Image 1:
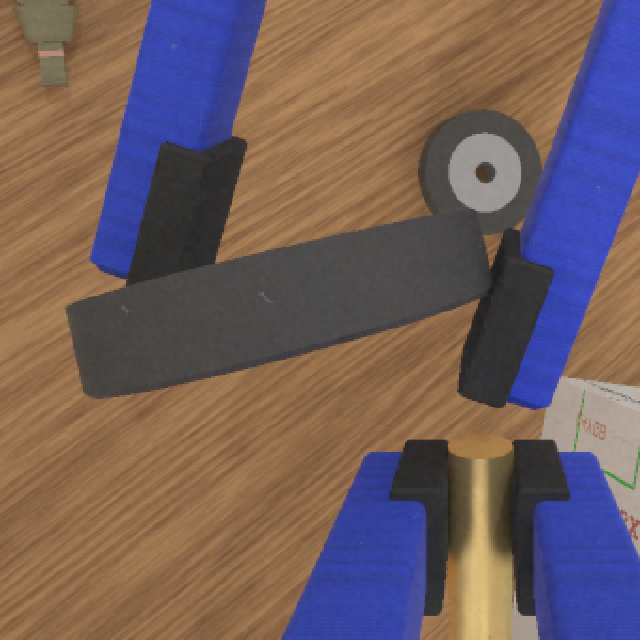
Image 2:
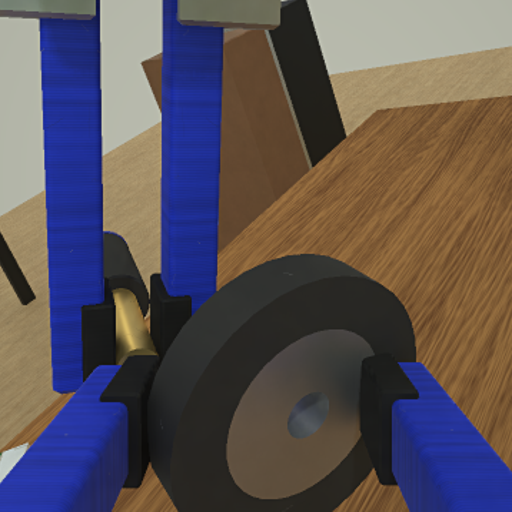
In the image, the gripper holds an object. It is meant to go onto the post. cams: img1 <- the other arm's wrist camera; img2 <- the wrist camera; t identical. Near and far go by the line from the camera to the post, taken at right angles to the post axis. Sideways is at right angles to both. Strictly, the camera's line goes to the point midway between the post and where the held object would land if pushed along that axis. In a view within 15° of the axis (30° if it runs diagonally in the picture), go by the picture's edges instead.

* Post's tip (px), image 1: (480, 445)
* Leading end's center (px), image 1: (303, 338)
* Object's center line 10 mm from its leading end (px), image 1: (287, 270)
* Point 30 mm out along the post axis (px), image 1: (480, 243)
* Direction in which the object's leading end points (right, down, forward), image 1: [0.24, 0.97, -0.06]
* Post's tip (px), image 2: (139, 369)
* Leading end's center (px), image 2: (274, 381)
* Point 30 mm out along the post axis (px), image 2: (161, 445)
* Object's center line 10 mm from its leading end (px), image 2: (302, 409)
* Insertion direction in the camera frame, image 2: [-0.33, -0.13, 0.93]
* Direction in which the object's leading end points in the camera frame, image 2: [-0.54, -0.26, 0.80]
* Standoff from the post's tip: 16 mm
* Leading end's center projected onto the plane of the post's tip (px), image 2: (250, 349)
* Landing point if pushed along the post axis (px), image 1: (305, 449)
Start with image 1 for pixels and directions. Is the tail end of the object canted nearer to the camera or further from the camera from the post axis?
Further
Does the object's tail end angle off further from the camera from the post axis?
Yes
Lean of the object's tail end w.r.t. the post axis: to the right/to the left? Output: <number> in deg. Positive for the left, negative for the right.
12.9
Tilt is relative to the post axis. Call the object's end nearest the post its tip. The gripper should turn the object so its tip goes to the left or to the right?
So the tip goes to the left.
